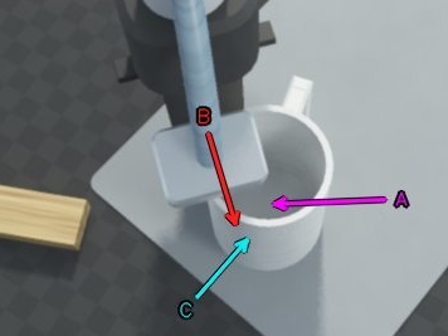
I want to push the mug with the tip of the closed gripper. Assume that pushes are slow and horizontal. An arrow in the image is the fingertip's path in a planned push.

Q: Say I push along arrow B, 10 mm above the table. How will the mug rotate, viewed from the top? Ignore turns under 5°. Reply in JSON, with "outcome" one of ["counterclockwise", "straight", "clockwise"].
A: {"outcome": "counterclockwise"}

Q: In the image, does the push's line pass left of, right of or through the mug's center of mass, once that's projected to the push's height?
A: Left of it

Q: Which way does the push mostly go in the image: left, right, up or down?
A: down
